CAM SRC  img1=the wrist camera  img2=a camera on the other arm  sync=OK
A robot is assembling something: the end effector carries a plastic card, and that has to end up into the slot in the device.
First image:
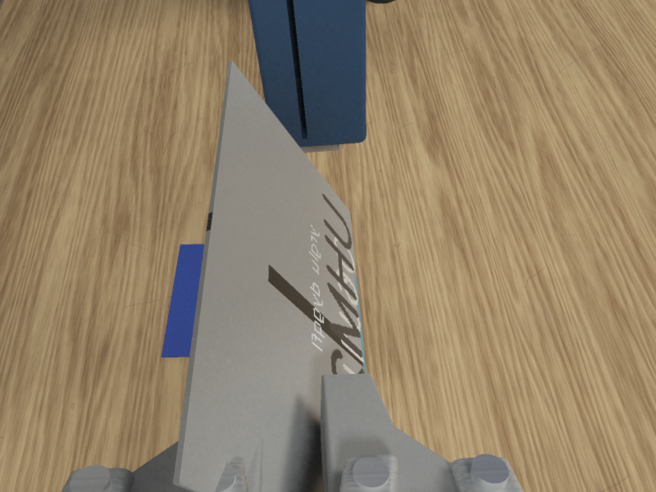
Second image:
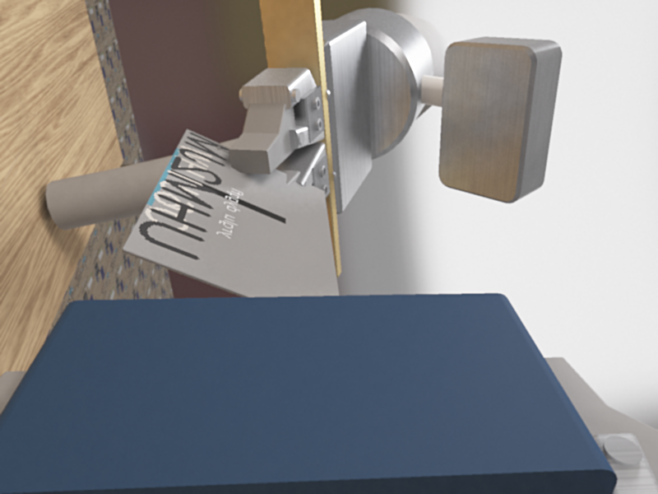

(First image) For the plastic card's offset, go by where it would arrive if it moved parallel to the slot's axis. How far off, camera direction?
6.7 mm too far from the camera.

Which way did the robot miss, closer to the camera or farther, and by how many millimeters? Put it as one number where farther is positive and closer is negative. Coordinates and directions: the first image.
+6.7 mm

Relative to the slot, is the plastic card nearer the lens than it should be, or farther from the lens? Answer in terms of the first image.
Farther

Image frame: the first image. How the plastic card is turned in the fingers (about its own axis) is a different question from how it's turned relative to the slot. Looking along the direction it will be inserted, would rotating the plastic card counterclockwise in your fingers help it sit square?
No

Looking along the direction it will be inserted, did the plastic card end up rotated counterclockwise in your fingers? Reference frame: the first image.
Yes

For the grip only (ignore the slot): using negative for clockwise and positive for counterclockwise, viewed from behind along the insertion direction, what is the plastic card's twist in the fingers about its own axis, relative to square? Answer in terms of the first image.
32°

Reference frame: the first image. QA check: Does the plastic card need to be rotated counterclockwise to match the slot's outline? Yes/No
No

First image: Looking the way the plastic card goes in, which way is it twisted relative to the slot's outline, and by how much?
Counterclockwise, 26°
